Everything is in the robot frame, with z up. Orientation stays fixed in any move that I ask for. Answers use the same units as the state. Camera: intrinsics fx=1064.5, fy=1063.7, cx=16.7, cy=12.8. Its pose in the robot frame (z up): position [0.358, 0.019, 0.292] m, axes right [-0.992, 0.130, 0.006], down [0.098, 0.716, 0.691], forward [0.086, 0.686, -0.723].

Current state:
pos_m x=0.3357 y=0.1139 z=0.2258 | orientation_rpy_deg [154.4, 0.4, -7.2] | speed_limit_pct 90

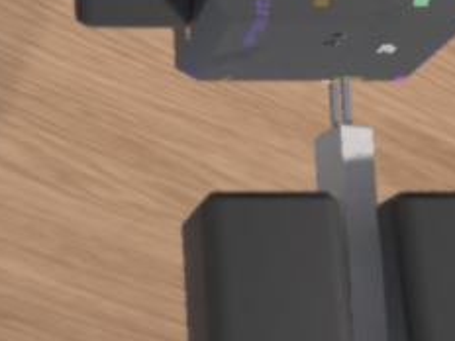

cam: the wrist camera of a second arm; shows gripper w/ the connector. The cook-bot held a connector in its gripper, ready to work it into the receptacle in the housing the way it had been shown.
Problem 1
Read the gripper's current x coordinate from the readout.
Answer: 0.3357 m
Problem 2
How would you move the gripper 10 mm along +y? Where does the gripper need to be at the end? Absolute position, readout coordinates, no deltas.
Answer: x=0.3357 y=0.1239 z=0.2258
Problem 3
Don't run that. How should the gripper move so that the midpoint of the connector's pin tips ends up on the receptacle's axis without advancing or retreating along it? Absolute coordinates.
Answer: x=0.3355 y=0.1150 z=0.2253
